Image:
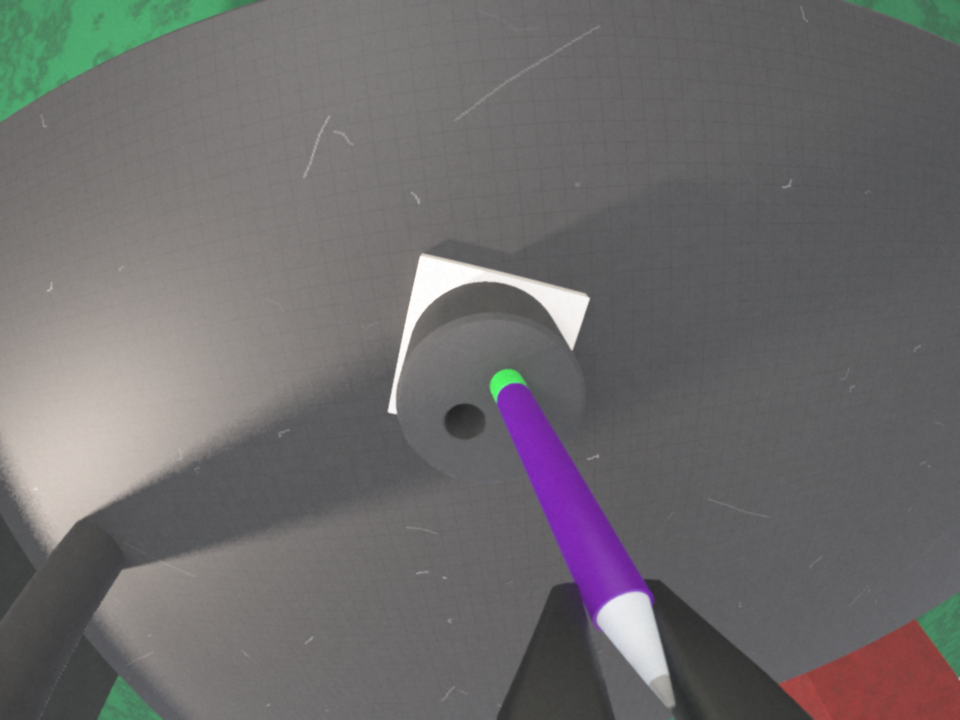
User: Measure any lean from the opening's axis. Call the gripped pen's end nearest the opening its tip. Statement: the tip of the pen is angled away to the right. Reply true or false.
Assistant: false
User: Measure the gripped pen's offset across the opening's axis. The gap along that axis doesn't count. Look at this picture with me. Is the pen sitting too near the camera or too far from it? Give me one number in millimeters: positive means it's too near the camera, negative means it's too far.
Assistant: +13 mm
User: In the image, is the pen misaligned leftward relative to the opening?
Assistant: No
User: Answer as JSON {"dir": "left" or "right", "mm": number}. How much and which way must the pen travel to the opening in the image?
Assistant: {"dir": "left", "mm": 15}
